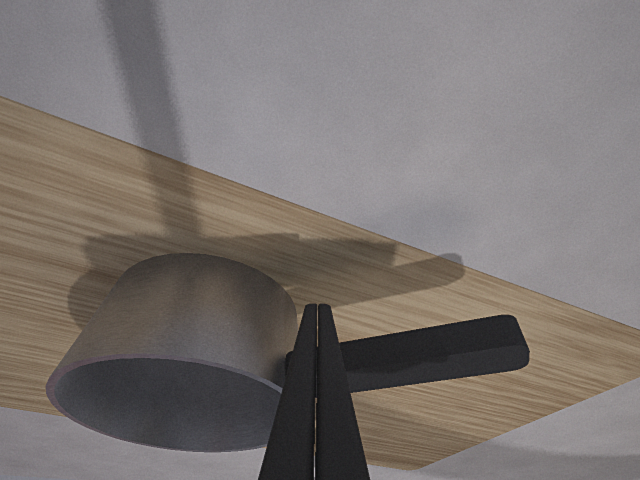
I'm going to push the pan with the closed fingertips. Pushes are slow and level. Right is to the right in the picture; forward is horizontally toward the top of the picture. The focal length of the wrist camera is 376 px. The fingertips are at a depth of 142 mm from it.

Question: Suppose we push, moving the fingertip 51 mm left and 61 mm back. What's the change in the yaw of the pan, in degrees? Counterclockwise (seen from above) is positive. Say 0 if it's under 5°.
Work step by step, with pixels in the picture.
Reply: The push goes from [317, 306] to [216, 377].
In the picture, it goes mostly left.
The center of mass is at [210, 346]. Projected to the push's height, it's at [200, 387].
The push's line passes through the center of mass.
Pushing left, through the center of mass, slides it with almost no turn.
Answer: 0

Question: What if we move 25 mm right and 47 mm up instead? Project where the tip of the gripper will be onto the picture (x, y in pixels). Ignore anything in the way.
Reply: [401, 443]

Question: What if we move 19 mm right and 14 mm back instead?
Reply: [365, 327]
